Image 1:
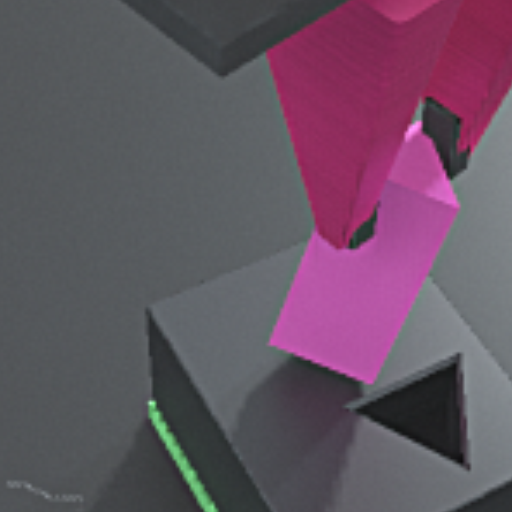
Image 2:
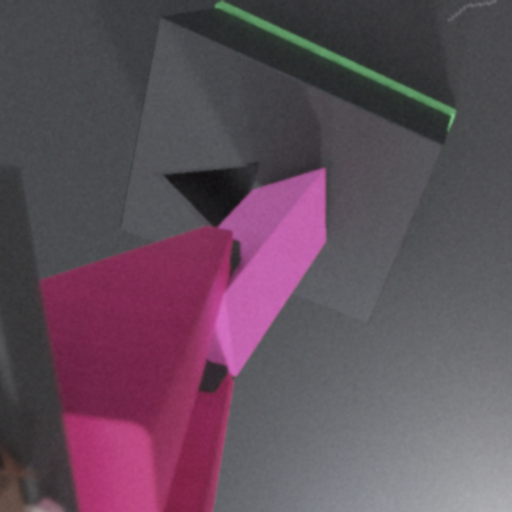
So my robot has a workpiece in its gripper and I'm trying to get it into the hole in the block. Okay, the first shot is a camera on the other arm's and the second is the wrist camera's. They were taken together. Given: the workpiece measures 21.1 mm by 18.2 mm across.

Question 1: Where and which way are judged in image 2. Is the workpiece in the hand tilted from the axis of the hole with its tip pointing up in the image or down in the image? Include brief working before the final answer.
Tip at (301, 201)
30 mm back along its center line: (245, 270)
If it were straight, that would be at (262, 248)
The difference has a component of 24.0 px down in the image
At about 4.54 px/mm, that's 24.0 / 4.54 = 5.3 mm
Its tail end leans asin(5.3 / 30) = 10° that way, so its tip points up in the image
Answer: up

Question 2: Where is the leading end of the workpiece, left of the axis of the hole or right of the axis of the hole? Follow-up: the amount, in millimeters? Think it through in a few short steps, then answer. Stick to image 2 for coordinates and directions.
Tip at (301, 201), hole at (215, 197)
Gap along the axis ≈ 3.1 mm
Pushed straight in, it lands at (304, 196)
Its miss has a component of 89.0 px right
Scale that way ≈ 4.01 px/mm
Offset = 89.0 / 4.01 = 22.2 mm
Answer: right, 22.2 mm

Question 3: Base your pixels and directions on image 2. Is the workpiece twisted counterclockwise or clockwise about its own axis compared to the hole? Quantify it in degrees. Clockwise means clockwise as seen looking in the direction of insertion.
counterclockwise, 14 deg

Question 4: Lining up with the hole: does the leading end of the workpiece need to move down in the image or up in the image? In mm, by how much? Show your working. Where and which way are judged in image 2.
Tip at (301, 201), hole at (215, 197)
Gap along the axis ≈ 3.1 mm
Pushed straight in, it lands at (304, 196)
Its miss has a component of 0.9 px up in the image
Scale that way ≈ 3.94 px/mm
Offset = 0.9 / 3.94 = 0.2 mm
Answer: down, 0.2 mm

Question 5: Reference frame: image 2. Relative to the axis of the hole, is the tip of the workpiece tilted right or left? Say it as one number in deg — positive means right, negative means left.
9
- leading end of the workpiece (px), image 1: (328, 341)
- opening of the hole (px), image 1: (424, 408)
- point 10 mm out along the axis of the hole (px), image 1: (429, 378)
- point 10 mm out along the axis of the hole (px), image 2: (199, 211)
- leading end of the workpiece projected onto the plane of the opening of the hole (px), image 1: (327, 351)
